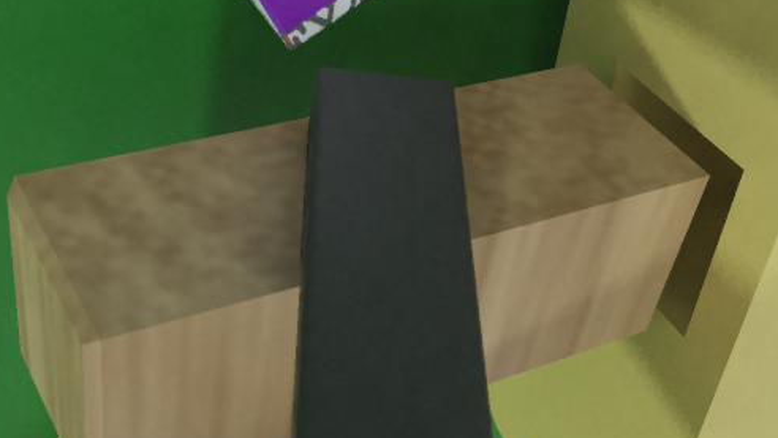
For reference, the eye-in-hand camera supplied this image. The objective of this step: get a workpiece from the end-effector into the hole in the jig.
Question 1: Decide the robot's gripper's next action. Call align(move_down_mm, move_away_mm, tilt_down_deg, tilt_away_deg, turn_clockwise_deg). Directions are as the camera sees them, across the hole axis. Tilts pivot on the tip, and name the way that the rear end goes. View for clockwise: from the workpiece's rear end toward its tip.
align(1.2, -2.5, -3, 5, -4)
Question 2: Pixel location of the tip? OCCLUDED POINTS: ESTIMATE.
(620, 195)
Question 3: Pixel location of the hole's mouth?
(651, 199)
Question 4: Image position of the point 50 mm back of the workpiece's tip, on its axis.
(217, 303)
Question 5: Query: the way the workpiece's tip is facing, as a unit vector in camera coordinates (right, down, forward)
[0.87, -0.24, 0.44]
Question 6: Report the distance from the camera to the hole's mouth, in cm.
13.5 cm
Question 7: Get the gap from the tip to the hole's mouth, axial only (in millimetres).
2.2 mm
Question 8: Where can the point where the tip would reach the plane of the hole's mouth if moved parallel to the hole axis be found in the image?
(636, 192)
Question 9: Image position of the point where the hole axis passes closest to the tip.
(635, 203)
